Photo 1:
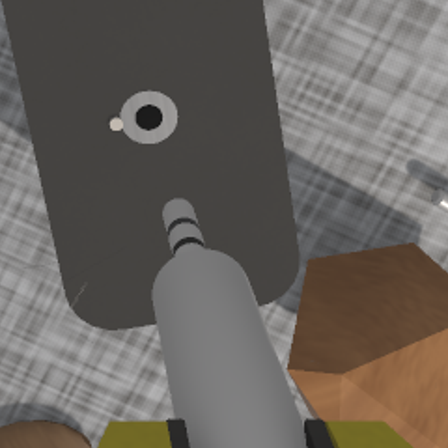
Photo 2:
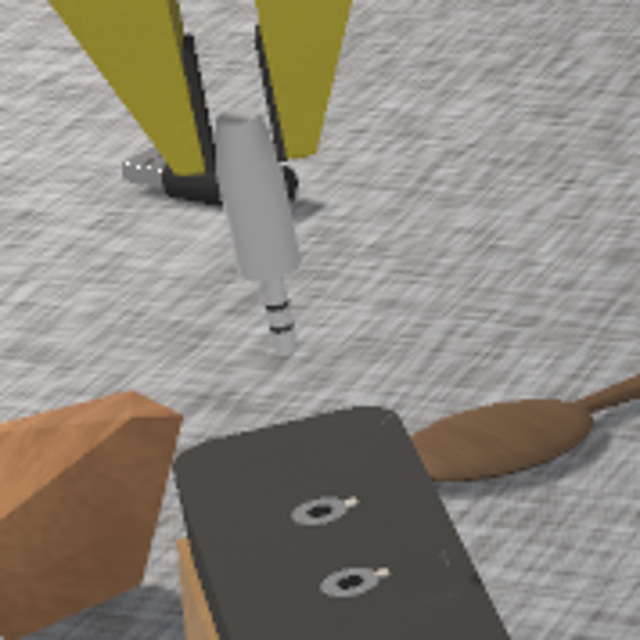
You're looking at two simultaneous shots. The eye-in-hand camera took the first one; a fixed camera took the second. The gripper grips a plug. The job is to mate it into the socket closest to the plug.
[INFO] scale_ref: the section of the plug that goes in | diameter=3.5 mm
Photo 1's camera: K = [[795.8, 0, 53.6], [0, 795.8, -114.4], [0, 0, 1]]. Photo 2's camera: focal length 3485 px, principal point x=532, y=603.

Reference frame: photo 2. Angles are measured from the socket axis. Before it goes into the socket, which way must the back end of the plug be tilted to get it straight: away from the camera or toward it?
The back end must be tilted 3° away from the camera.

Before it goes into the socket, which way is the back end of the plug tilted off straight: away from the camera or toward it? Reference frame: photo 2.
The back end is tilted 3° toward the camera.

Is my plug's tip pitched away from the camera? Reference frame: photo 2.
Yes.

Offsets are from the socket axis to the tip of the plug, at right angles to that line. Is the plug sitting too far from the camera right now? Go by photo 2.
No
